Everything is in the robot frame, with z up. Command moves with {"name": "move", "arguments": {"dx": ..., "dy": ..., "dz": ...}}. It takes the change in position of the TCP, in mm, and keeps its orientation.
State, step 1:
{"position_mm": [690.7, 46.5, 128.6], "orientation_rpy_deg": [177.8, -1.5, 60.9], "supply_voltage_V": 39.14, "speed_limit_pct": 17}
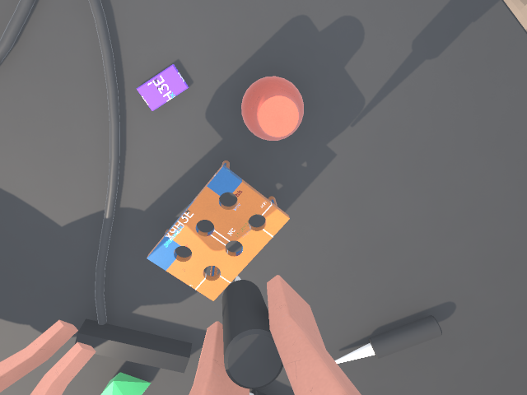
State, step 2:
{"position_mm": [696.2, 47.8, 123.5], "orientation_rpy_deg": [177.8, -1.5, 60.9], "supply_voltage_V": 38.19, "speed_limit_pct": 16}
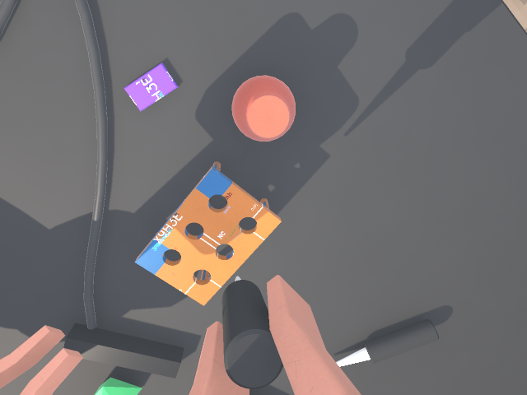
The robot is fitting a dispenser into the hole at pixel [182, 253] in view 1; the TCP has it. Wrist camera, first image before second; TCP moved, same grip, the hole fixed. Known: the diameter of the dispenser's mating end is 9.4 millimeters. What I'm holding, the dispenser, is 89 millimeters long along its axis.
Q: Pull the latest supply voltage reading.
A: 38.19 V
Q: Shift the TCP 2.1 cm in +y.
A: {"name": "move", "arguments": {"dx": 0.0, "dy": 21.0, "dz": 0.0}}
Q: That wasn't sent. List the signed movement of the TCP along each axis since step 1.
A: [5.5, 1.3, -5.1]
